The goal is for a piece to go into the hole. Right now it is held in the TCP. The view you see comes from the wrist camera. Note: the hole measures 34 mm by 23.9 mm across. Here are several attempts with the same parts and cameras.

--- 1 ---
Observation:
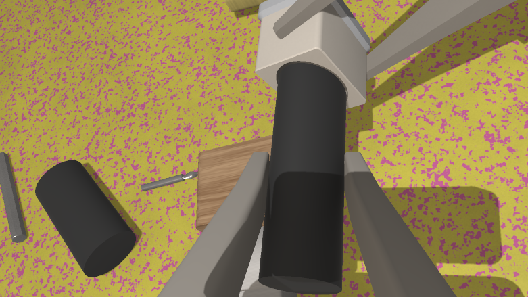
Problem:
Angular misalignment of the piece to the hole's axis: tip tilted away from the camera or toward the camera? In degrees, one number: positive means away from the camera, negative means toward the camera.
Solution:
0

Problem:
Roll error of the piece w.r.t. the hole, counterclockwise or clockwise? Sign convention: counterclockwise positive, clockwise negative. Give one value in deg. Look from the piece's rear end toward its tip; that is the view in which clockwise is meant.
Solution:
-7

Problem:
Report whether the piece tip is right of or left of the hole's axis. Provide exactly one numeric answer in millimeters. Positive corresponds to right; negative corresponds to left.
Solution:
0.1

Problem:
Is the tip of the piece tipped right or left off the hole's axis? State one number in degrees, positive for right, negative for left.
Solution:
0

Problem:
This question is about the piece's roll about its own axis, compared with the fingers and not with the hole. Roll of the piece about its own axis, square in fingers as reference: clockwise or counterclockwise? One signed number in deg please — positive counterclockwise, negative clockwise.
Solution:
26
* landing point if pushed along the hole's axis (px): (313, 88)

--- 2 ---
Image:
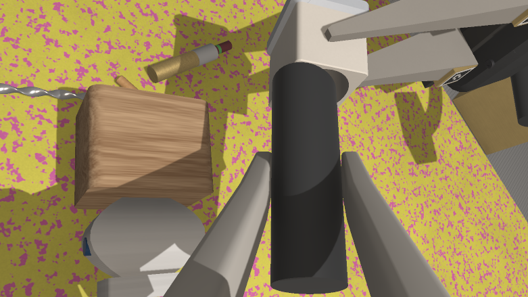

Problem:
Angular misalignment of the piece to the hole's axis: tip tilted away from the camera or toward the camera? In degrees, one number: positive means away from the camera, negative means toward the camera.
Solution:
5

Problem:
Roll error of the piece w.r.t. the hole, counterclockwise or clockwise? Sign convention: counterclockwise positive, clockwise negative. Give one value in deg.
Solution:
31

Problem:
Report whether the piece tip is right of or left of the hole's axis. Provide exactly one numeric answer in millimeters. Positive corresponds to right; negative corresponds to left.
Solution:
-4.0

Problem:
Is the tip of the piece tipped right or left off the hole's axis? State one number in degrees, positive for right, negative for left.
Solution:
-1

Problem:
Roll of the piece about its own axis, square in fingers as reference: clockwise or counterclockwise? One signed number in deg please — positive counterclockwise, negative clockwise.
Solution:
11
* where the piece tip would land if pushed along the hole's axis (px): (304, 86)

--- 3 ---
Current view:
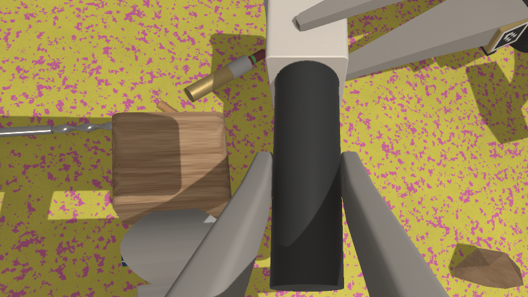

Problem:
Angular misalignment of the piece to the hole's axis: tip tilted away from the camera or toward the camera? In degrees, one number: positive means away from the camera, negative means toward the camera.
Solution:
0

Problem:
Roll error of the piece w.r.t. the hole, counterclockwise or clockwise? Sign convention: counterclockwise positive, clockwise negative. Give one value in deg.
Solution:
0

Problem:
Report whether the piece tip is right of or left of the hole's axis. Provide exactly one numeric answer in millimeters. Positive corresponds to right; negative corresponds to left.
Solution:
0.0

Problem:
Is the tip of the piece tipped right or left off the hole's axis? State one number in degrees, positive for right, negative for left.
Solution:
0

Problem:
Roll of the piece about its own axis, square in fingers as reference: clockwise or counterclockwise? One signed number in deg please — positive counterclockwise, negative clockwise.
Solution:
0
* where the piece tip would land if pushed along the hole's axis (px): (306, 86)

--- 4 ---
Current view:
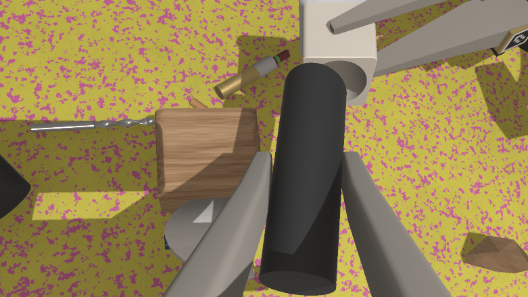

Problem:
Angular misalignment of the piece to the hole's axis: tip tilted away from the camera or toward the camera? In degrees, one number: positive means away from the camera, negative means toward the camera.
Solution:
8

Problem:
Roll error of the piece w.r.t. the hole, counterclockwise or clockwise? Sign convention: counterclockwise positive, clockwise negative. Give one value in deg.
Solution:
7

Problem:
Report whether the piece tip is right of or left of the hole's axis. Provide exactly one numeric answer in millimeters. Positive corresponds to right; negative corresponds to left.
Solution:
-8.4

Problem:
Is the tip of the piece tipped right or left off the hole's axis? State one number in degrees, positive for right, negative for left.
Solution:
4

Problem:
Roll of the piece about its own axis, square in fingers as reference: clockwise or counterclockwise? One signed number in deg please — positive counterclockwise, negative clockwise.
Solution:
6
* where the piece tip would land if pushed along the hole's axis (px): (315, 70)

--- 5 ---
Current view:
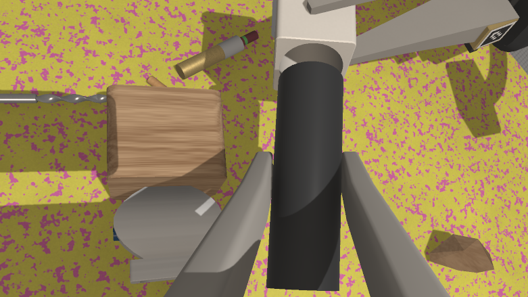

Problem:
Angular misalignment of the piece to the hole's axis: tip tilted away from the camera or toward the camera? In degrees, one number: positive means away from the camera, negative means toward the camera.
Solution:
-3

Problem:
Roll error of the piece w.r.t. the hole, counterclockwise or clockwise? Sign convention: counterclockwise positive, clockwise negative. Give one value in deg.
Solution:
0

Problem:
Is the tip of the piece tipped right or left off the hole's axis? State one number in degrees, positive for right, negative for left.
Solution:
2

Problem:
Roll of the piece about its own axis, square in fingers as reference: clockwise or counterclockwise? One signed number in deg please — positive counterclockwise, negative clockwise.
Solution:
-6
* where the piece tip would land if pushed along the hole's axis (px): (310, 63)

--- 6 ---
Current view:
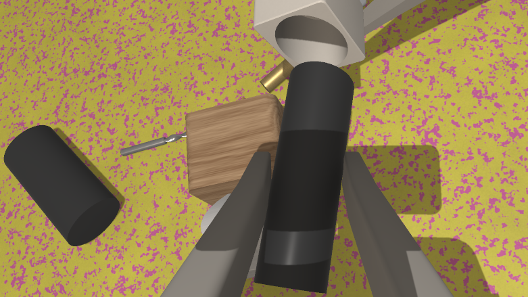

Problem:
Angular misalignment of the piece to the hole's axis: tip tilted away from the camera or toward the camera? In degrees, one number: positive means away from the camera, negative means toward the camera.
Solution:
-4

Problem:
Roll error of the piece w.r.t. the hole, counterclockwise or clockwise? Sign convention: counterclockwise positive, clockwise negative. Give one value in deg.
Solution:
-22

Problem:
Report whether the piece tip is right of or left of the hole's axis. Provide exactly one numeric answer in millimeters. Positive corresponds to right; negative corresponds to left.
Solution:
3.4

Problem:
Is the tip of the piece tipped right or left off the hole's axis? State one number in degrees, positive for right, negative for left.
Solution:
9

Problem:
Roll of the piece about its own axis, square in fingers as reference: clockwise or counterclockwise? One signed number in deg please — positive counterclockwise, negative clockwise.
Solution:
7
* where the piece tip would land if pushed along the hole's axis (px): (321, 51)

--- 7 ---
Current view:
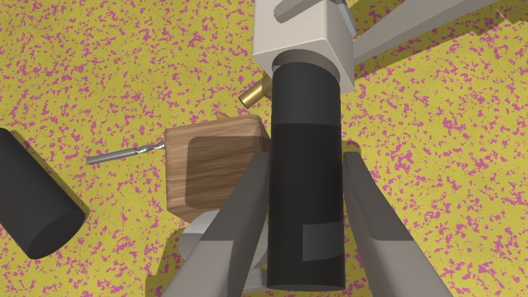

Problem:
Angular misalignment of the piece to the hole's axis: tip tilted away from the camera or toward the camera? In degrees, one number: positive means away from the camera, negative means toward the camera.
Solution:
0

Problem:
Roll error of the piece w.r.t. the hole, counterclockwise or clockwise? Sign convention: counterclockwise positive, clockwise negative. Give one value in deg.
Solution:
0

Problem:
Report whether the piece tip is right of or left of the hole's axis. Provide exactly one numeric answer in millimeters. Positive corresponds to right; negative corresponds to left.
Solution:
0.1

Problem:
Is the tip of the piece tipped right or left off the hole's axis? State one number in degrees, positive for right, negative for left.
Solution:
0

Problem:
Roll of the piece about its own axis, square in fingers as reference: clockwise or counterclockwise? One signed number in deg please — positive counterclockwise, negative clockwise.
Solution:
21
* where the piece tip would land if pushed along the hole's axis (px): (307, 74)

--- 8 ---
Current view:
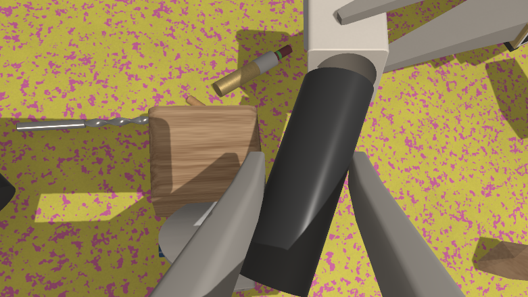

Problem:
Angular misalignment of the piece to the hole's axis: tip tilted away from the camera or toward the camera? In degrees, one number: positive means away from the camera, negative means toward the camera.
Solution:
-6

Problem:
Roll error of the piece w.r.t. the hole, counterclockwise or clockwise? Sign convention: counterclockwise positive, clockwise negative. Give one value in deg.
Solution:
-27

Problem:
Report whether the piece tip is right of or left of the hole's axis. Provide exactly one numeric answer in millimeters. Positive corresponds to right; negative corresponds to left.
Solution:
-2.5

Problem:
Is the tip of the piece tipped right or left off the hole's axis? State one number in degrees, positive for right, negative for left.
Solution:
19

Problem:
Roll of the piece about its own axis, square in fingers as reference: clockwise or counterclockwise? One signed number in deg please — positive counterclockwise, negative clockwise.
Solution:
-25
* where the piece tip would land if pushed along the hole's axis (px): (337, 70)
